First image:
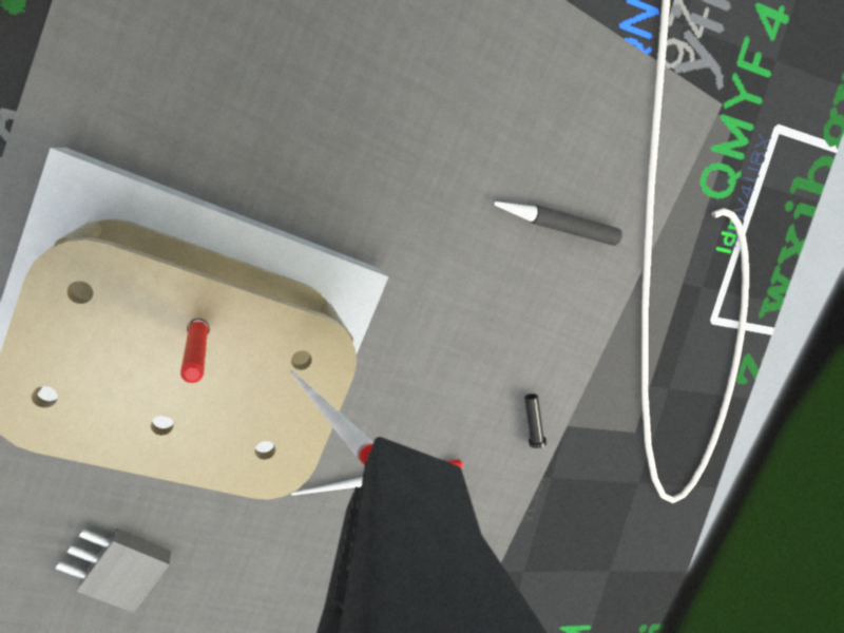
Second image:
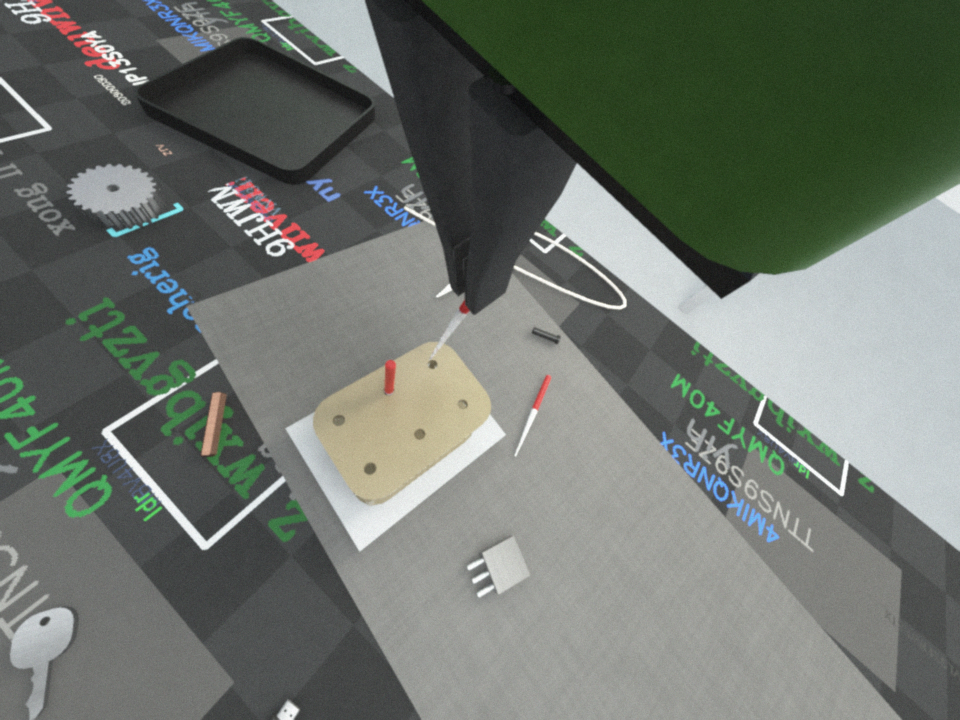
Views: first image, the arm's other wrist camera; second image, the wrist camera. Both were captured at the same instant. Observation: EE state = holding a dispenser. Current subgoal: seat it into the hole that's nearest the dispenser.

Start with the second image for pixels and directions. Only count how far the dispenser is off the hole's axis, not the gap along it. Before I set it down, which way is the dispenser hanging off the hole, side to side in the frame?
Left
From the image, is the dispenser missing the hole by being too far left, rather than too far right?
Yes
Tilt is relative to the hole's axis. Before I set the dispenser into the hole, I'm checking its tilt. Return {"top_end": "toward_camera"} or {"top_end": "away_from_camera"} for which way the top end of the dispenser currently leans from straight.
{"top_end": "away_from_camera"}
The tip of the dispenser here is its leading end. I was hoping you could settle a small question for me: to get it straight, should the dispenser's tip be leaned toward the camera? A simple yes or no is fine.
No
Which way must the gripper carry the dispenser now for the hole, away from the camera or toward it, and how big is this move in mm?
Away from the camera, 3.6 mm.
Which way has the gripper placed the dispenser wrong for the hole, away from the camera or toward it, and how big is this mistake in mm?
Toward the camera, 3.6 mm.
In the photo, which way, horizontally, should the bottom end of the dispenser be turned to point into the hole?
Right
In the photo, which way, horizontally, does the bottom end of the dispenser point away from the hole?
Left
